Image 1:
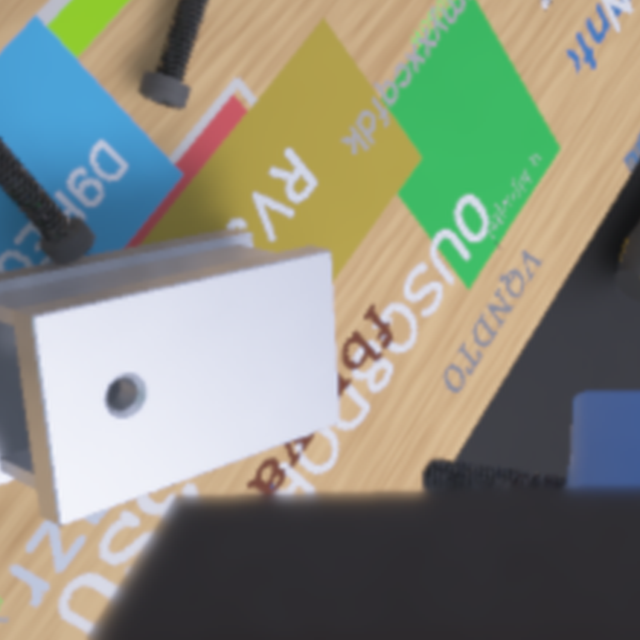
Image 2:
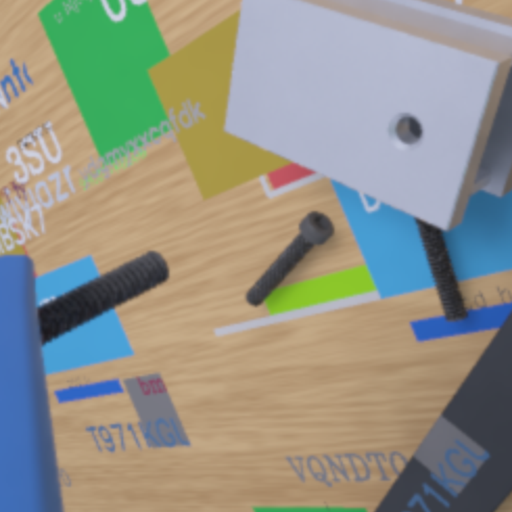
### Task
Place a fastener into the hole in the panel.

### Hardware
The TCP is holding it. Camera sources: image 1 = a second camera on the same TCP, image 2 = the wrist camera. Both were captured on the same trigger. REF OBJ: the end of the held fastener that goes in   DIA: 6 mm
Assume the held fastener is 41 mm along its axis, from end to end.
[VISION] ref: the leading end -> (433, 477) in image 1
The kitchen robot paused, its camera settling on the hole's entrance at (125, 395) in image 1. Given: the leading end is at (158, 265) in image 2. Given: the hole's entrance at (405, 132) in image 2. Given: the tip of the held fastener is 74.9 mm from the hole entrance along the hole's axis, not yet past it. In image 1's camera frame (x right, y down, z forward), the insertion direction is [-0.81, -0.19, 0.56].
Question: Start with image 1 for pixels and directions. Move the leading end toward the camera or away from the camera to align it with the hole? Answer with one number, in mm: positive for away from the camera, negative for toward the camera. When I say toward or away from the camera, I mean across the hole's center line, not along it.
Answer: 2

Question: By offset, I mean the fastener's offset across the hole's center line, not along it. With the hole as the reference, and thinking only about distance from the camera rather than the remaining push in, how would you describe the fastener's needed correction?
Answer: Further from the camera

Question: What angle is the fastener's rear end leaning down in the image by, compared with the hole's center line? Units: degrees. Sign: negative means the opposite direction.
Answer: -8

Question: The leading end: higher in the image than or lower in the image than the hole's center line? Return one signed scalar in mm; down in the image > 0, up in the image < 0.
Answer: -4

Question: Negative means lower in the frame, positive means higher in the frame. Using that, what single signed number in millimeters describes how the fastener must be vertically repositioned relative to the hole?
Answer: -4 mm

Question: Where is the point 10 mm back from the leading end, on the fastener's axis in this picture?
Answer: (489, 486)

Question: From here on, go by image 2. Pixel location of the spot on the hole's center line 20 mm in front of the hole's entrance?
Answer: (353, 156)

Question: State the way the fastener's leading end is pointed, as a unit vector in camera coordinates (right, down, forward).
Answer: [0.78, -0.38, 0.50]

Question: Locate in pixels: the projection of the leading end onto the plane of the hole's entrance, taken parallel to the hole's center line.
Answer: (396, 149)

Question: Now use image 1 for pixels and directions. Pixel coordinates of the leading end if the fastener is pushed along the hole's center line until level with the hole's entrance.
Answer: (128, 370)

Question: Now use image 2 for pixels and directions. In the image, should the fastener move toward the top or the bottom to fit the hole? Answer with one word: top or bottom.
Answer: top

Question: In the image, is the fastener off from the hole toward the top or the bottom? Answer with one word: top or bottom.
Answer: bottom

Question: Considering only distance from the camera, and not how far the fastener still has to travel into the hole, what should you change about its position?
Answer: Move it closer to the camera

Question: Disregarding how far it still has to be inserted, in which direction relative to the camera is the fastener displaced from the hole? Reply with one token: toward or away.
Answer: away
